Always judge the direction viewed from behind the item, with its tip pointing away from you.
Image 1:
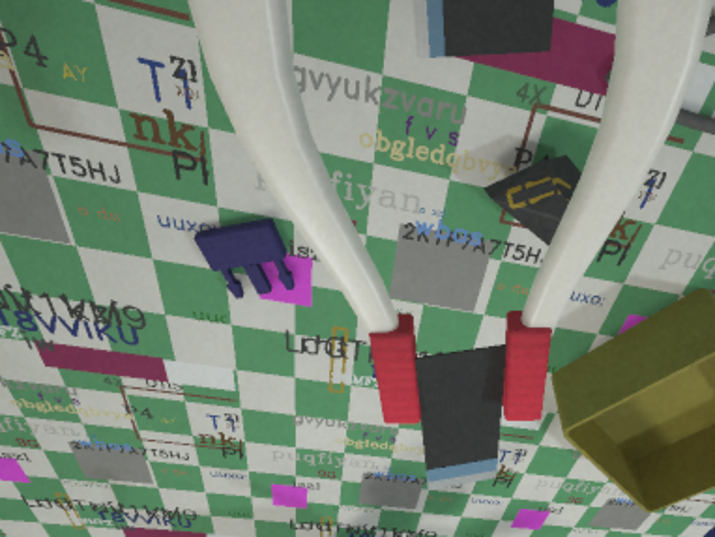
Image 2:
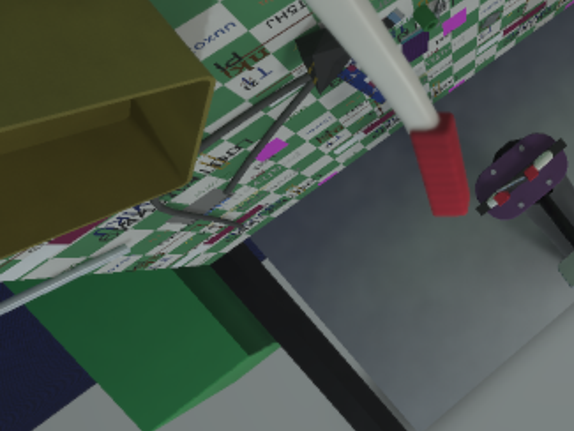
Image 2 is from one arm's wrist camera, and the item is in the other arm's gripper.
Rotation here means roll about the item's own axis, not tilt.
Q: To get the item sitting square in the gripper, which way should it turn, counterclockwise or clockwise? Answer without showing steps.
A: clockwise
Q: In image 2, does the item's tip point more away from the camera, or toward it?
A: toward
